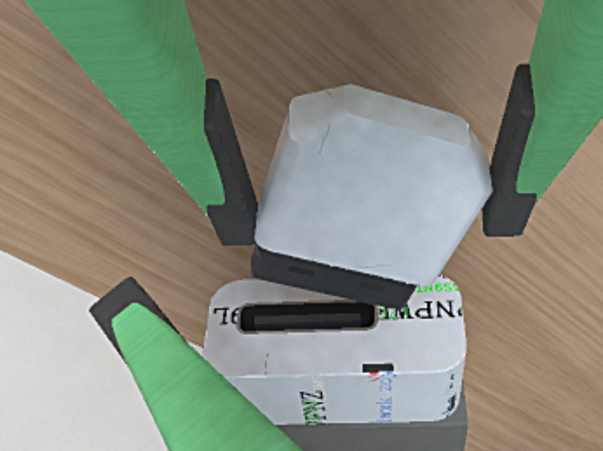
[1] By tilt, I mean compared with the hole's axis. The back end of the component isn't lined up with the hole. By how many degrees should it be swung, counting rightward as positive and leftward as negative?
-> -22°

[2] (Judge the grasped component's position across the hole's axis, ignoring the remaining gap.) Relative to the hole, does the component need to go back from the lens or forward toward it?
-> Back from the lens, 14.0 mm.

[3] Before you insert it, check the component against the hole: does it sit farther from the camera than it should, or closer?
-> Closer

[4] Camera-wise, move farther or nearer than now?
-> Farther

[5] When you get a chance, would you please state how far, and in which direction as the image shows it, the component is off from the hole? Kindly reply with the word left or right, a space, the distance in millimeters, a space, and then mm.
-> right 5.8 mm

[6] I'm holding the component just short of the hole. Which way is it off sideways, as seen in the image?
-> Right.

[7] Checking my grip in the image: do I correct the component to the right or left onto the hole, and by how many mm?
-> Left, 5.8 mm
